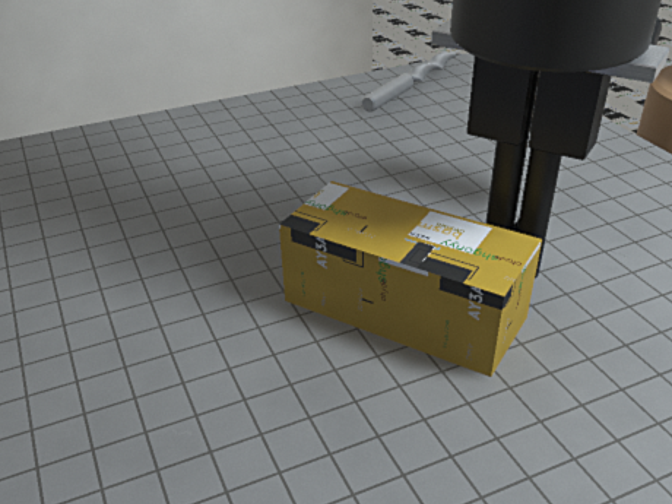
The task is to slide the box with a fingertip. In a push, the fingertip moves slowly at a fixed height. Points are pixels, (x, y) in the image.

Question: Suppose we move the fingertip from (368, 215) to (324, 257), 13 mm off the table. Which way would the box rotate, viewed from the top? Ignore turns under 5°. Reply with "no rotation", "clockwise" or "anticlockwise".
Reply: anticlockwise
